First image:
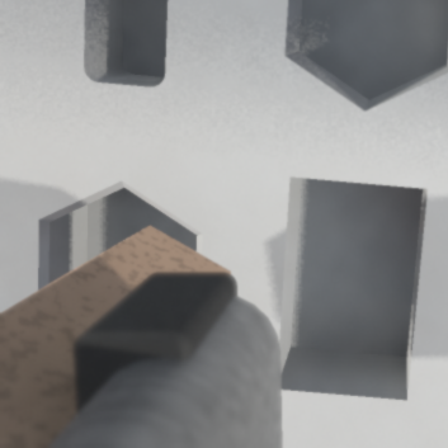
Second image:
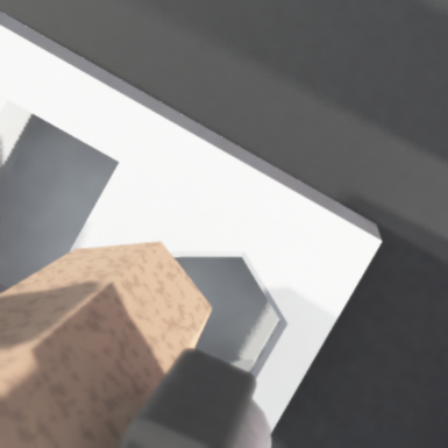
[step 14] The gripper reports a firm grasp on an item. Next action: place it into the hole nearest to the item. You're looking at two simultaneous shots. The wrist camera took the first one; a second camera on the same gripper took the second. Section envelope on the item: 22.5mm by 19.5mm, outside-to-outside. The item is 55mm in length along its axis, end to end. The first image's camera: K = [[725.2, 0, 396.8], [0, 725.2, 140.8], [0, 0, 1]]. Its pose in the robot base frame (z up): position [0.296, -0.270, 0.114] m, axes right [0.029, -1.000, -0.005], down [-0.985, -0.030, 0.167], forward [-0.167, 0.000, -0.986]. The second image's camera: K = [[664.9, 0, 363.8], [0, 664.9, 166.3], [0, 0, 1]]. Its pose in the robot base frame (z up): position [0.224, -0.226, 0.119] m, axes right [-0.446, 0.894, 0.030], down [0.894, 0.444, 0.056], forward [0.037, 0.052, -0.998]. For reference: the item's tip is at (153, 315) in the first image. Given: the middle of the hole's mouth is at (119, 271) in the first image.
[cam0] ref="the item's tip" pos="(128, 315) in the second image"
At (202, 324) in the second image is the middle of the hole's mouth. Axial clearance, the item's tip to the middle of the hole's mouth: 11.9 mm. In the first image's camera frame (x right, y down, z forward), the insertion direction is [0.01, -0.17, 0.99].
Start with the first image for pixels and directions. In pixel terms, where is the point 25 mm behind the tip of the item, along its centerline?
(50, 412)
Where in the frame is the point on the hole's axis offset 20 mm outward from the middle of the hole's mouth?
(50, 333)
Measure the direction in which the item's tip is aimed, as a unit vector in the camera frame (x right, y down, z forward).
[0.03, -0.11, 0.99]
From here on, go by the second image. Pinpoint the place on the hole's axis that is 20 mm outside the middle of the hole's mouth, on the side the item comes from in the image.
(167, 372)
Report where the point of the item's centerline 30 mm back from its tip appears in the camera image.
(17, 431)
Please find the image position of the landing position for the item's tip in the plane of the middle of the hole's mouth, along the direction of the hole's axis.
(153, 293)
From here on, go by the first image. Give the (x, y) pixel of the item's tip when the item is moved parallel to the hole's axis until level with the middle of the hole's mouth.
(182, 280)
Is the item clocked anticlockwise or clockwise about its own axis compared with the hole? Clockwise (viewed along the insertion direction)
anticlockwise
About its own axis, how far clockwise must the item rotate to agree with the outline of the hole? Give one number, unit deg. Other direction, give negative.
5
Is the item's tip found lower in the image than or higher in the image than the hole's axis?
lower
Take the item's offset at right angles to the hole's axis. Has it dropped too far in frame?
Yes
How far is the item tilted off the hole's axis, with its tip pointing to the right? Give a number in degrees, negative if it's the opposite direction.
1
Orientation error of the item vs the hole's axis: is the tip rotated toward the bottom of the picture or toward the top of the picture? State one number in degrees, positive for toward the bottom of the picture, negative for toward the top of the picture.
4
